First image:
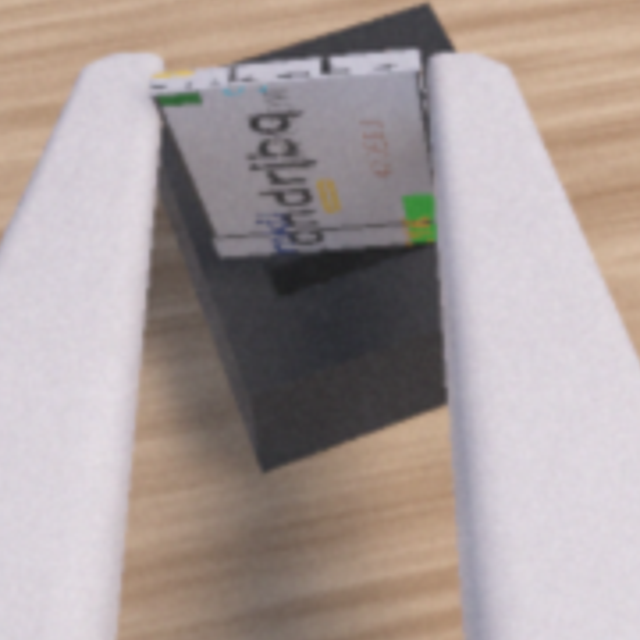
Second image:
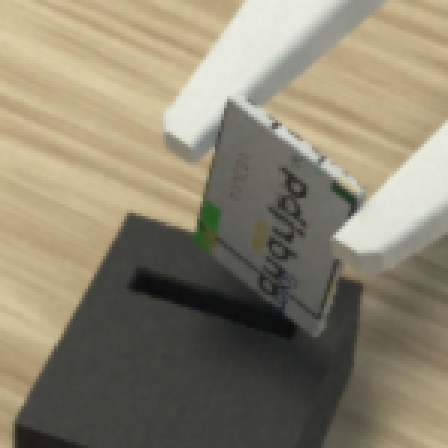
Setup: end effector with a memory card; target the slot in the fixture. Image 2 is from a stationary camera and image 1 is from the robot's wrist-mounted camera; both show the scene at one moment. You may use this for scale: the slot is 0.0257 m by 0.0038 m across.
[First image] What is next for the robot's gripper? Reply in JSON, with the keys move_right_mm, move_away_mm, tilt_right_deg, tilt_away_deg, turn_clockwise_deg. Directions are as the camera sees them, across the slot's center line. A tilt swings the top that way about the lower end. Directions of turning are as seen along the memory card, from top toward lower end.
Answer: {"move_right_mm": 5.4, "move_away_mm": 3.0, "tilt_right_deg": 7, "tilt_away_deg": 3, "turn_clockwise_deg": -20}
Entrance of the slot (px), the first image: (382, 243)
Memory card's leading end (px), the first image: (332, 240)
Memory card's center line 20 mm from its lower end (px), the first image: (303, 141)
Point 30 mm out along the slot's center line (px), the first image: (383, 77)
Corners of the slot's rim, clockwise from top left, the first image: (267, 266), (481, 193), (495, 220), (278, 295)
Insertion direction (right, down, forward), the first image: [0.03, 0.61, 0.79]
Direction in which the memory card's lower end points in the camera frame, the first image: [0.15, 0.57, 0.81]
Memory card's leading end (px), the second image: (257, 285)
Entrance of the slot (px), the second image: (214, 303)
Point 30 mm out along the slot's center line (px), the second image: (223, 164)
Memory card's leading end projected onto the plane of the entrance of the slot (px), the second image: (255, 310)
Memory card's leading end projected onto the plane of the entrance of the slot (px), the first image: (333, 267)
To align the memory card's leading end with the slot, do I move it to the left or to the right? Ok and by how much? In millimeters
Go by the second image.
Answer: 6.1 mm left
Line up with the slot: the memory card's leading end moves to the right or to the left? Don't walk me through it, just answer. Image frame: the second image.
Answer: Left
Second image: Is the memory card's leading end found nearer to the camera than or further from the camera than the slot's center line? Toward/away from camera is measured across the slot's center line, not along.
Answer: Nearer
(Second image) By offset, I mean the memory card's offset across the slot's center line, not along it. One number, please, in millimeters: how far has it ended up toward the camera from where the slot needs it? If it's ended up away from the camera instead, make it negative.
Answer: +1.0 mm
